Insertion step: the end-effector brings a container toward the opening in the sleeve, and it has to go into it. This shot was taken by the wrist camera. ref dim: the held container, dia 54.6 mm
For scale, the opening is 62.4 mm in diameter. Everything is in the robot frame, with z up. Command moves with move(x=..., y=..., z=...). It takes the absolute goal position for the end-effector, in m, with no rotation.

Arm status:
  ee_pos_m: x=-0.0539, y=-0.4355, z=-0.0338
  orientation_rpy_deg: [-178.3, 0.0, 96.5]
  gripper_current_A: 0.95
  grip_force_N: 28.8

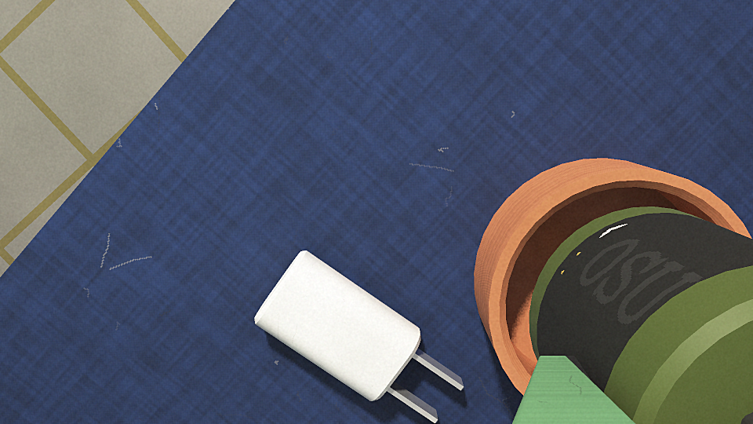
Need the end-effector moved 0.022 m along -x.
move(x=-0.0759, y=-0.4355, z=-0.0338)
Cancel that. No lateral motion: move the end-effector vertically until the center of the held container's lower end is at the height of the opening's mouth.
move(x=-0.0539, y=-0.4355, z=-0.0437)
